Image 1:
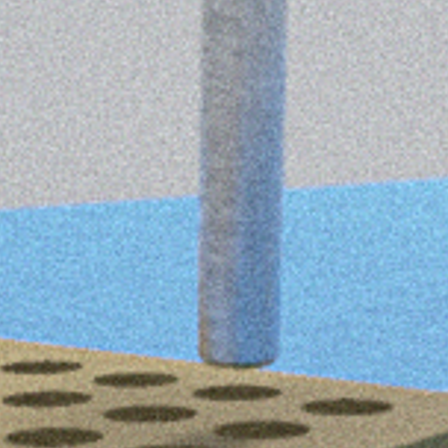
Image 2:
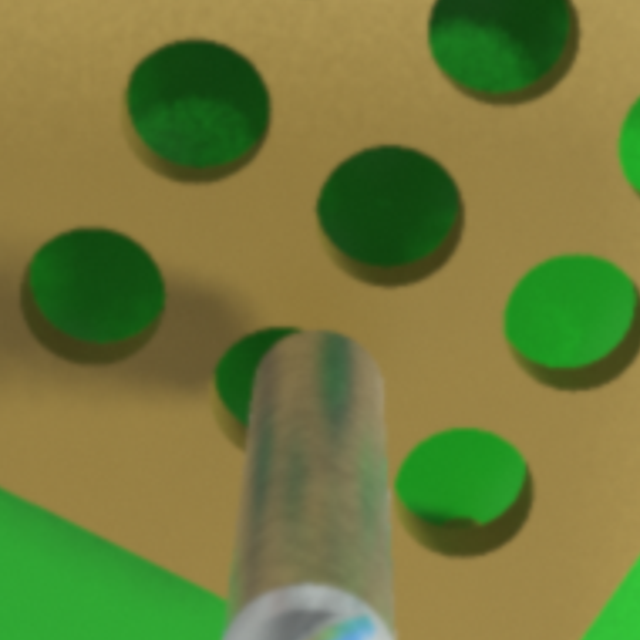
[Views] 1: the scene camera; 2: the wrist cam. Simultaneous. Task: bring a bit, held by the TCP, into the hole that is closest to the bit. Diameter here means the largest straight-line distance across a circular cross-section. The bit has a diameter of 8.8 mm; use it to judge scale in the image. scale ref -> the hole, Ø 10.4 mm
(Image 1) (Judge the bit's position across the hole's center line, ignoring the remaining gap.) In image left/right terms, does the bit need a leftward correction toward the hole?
No
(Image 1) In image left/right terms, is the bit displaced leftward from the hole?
Yes
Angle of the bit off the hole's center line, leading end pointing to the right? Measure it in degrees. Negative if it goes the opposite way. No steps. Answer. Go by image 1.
-2
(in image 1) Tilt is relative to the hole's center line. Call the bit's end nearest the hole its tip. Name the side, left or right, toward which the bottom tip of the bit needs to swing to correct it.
right
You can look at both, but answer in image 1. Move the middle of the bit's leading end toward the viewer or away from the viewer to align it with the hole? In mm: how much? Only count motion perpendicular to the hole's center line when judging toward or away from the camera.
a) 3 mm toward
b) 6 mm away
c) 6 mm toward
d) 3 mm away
a
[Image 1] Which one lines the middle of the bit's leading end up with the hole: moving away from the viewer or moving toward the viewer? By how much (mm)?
Toward, 3 mm
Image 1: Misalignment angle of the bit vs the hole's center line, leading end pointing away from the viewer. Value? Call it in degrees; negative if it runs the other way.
1
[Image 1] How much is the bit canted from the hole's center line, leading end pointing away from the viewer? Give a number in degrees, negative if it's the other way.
1
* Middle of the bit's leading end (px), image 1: (238, 362)
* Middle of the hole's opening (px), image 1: (262, 429)
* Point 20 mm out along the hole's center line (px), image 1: (260, 238)
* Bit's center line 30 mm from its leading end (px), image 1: (243, 74)
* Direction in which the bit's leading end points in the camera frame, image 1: [-0.02, 0.97, 0.23]
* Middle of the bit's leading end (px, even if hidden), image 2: (318, 386)
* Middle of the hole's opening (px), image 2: (282, 395)
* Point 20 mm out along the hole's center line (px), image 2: (279, 492)
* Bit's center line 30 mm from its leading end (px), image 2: (311, 568)
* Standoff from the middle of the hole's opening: 7 mm
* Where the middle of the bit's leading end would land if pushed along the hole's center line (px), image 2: (317, 358)
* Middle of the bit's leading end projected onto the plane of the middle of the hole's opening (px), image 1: (239, 424)
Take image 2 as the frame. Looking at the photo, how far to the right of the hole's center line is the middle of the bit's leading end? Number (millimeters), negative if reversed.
3
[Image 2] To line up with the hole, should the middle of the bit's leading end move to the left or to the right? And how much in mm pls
Left, 3 mm
